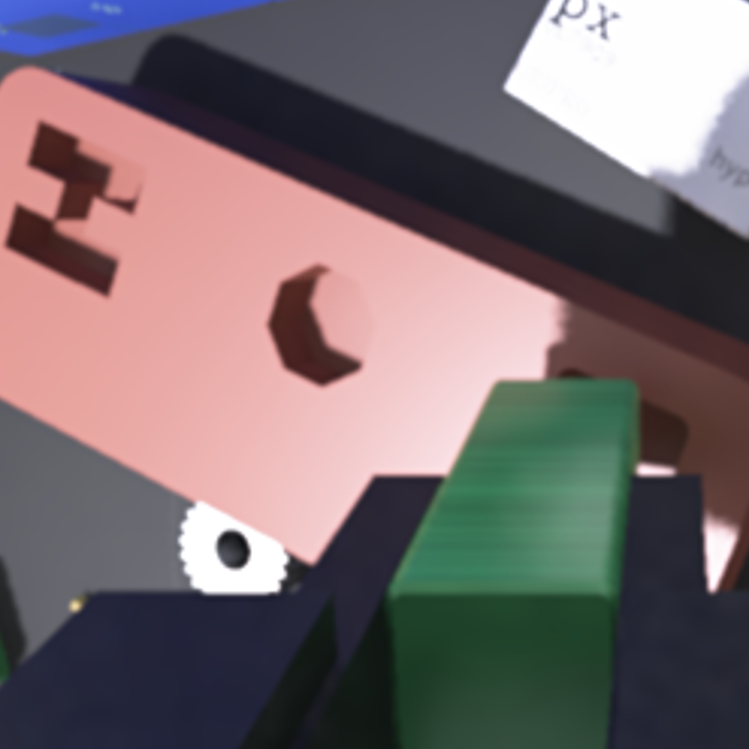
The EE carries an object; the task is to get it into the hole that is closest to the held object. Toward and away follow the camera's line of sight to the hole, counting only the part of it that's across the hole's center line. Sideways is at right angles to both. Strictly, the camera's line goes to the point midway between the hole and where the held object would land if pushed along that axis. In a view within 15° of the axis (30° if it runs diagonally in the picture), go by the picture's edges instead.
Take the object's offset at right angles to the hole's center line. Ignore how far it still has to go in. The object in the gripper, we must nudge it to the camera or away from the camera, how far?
To the camera, 0.9 mm.
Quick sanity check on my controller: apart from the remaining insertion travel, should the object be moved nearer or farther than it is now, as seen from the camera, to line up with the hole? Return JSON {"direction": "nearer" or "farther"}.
{"direction": "nearer"}
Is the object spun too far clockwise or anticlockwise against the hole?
anticlockwise
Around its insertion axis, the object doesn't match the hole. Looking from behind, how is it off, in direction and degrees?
Counter-clockwise by 20°
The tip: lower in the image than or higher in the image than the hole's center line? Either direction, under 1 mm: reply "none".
Higher
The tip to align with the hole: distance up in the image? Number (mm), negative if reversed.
-3.9
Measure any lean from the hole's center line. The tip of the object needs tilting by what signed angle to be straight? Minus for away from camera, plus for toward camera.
+9°
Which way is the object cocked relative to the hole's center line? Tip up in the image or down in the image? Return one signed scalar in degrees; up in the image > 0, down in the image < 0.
16
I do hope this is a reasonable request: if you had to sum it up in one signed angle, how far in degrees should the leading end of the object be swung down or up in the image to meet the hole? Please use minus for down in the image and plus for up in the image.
-16°
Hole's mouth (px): (601, 459)
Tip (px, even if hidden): (566, 446)
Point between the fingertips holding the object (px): (541, 561)
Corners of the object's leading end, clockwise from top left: (496, 382), (632, 382), (634, 509), (501, 509)
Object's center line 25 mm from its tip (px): (546, 526)
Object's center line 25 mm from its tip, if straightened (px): (486, 487)
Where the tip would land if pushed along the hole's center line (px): (583, 438)
